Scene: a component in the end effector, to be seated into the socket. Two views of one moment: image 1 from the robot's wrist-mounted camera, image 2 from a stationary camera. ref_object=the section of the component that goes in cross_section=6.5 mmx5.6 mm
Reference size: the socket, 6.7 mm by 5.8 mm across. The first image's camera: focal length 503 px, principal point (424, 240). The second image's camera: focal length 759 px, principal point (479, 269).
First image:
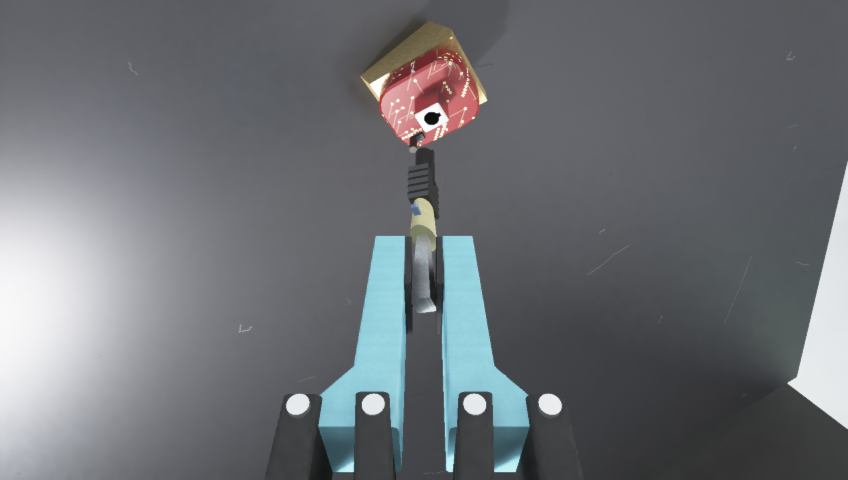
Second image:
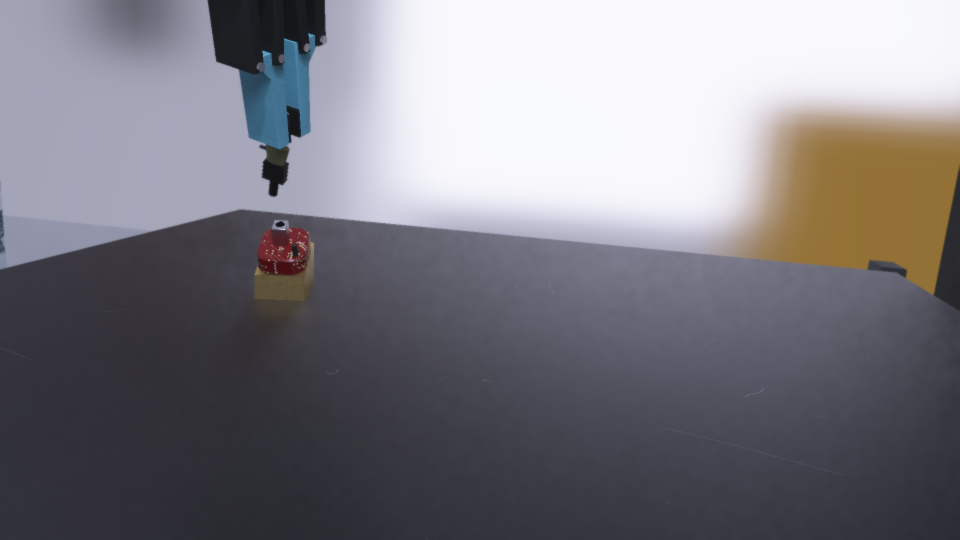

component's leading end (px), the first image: (423, 152)
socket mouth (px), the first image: (431, 118)
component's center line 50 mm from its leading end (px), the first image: (423, 278)
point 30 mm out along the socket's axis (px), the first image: (432, 165)
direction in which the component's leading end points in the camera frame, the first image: [0.00, -0.82, 0.57]
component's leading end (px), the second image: (273, 194)
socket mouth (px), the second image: (280, 224)
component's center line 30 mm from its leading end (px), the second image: (276, 154)
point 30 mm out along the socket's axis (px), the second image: (276, 183)
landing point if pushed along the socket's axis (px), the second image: (276, 226)
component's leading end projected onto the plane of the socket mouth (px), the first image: (423, 117)

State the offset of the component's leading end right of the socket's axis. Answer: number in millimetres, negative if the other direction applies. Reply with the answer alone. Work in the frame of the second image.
-2.6

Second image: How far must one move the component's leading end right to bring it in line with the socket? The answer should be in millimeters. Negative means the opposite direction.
2.6

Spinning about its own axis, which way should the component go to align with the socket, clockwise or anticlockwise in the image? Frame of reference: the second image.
It should go anticlockwise.

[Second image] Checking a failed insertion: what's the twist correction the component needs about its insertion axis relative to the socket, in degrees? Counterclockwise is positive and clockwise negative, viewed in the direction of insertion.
15°

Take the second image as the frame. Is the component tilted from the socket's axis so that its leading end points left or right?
left

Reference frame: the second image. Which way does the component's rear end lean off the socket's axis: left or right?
right

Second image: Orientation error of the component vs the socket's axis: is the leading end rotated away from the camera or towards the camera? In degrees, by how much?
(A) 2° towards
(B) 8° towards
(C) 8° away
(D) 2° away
C

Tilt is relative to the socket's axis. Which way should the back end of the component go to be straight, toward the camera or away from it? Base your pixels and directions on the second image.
Away from the camera, by 8°.

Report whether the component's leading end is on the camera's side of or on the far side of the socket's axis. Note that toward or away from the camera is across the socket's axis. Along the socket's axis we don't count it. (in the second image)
camera's side

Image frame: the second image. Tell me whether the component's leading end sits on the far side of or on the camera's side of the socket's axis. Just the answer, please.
camera's side

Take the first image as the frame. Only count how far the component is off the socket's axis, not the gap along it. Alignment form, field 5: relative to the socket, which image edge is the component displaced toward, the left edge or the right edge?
Left edge

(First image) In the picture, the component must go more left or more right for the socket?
More right
